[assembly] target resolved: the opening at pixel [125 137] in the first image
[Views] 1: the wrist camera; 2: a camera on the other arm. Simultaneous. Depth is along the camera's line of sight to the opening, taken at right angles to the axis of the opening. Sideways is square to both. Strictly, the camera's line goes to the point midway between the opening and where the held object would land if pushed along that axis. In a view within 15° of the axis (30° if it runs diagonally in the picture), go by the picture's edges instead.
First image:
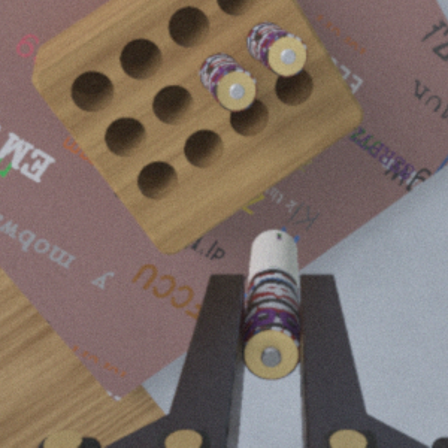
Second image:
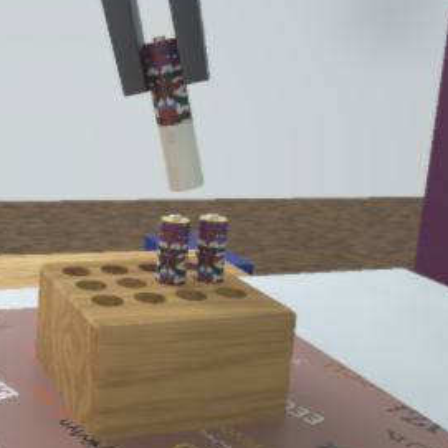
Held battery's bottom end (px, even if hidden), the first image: (274, 250)
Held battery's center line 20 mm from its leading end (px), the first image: (273, 291)
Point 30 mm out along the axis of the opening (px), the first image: (134, 171)
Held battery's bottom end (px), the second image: (186, 187)
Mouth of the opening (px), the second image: (91, 285)
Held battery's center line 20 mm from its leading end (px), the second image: (174, 121)
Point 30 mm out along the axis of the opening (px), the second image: (96, 199)
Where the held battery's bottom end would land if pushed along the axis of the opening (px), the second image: (176, 316)
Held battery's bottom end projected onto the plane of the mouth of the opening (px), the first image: (239, 192)
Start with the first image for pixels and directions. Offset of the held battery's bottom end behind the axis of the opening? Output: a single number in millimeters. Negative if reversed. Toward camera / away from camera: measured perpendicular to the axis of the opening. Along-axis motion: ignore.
28.2
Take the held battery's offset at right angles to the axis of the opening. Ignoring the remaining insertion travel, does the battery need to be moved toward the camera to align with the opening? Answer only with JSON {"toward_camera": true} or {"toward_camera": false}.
{"toward_camera": true}
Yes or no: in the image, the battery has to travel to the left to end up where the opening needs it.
Yes
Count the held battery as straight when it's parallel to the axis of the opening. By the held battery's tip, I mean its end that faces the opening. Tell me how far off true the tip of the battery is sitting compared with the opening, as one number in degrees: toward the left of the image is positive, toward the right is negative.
-14°
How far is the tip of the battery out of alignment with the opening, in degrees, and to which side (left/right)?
14 degrees, right
